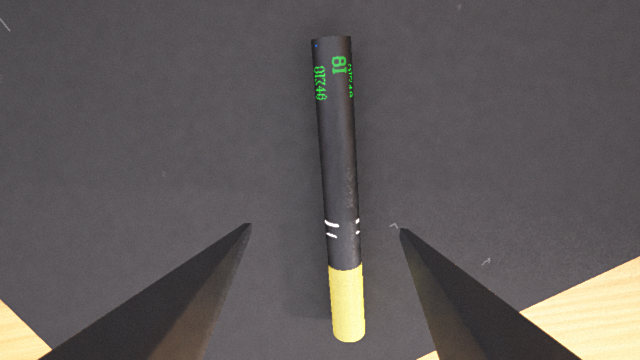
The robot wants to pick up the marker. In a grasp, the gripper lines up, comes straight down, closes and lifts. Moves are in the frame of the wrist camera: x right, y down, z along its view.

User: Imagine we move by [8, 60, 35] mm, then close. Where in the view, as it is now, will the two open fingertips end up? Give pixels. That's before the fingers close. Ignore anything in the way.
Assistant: [280, 332] and [399, 337]

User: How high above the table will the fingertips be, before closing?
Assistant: 7 mm

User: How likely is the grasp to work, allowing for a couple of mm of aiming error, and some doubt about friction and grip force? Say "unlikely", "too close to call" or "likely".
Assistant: unlikely
